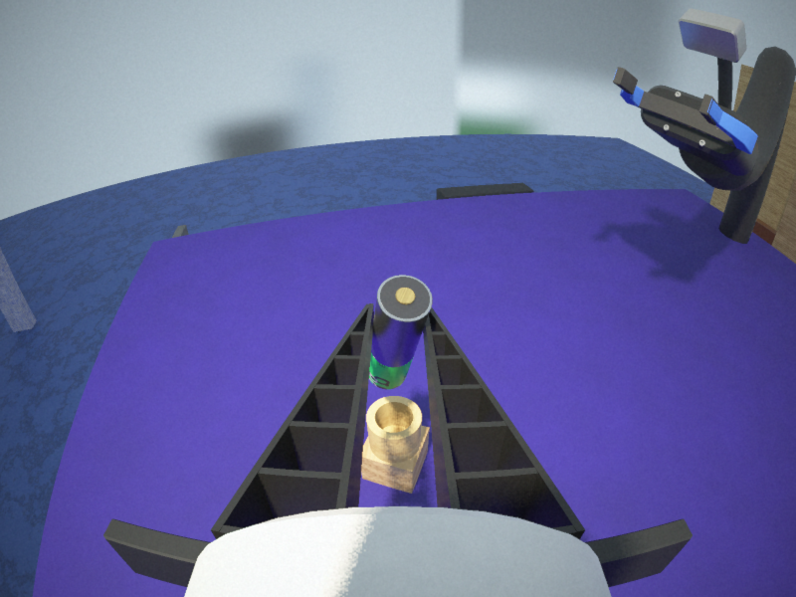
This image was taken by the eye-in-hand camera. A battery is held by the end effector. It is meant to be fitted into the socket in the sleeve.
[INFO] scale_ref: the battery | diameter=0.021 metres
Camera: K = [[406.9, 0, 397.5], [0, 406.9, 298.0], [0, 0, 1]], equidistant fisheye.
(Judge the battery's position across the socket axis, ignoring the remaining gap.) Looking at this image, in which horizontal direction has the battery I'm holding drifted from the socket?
To the left.
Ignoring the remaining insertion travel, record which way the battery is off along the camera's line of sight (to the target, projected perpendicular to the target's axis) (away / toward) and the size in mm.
Away, 2.3 mm
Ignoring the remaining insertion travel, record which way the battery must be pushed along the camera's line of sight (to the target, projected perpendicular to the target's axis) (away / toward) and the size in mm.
Toward, 2.3 mm
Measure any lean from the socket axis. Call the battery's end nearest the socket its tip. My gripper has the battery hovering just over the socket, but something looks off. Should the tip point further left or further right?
Further right.
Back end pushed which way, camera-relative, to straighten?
Away from the camera.
